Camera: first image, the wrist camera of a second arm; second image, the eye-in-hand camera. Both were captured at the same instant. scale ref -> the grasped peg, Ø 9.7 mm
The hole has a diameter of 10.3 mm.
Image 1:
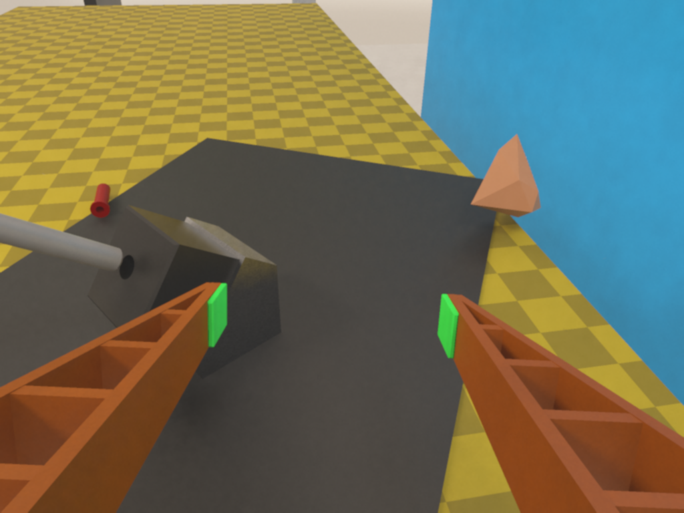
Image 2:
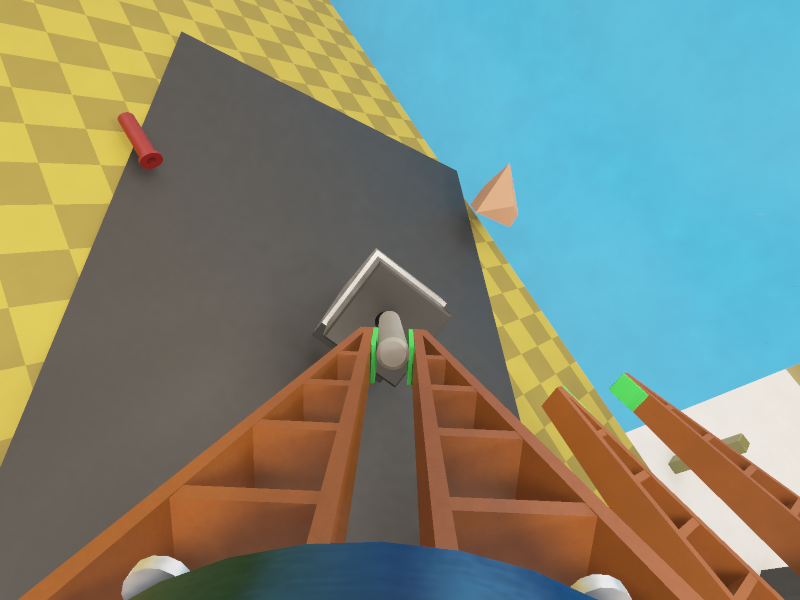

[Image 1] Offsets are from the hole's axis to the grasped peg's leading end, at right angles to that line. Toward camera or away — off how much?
0.9 mm toward the camera.
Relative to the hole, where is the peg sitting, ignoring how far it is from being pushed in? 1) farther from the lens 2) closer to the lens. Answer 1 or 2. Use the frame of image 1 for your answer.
2
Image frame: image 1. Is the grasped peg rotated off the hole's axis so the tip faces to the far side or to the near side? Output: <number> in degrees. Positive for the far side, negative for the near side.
-4
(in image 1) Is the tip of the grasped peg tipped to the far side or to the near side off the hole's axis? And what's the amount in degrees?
4° to the near side
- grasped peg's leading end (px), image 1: (117, 260)
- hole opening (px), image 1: (126, 267)
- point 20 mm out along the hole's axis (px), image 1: (79, 258)
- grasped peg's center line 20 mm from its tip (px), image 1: (67, 246)
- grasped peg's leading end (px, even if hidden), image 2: (389, 321)
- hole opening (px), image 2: (385, 322)
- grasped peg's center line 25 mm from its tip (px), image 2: (390, 328)
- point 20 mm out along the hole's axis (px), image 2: (388, 332)
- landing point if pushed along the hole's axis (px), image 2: (388, 318)
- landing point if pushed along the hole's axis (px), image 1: (129, 262)
